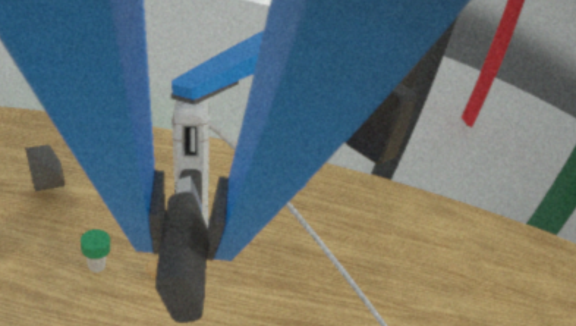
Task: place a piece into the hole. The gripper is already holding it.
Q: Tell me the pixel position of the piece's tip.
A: [190, 192]
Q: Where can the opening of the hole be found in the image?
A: [190, 141]
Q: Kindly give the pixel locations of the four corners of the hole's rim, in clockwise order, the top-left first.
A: [183, 126], [197, 126], [197, 155], [184, 155]
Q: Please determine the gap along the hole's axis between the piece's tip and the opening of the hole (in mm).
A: 28 mm
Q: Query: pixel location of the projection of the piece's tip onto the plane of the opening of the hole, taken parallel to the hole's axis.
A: [194, 152]
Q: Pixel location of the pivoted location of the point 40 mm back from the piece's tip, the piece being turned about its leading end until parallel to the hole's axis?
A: [181, 280]
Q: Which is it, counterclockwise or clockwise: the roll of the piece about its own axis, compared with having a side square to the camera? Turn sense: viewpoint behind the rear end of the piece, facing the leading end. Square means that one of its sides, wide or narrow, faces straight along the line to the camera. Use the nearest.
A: counterclockwise
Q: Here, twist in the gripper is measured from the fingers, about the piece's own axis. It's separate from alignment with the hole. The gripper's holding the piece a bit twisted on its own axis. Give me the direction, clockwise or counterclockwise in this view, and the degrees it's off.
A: Counterclockwise, 24°
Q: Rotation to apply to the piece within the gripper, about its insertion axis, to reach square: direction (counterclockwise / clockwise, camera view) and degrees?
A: clockwise, 24°
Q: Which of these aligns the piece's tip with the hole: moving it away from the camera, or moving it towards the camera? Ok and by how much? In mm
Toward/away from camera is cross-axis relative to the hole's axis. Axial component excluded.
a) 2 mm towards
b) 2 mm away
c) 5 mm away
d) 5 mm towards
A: d
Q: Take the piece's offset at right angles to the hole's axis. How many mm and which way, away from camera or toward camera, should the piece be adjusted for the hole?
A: 5 mm toward the camera.
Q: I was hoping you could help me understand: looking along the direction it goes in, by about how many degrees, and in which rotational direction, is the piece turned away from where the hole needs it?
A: 18° counterclockwise
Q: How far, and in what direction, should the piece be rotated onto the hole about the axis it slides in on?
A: 18 degrees clockwise
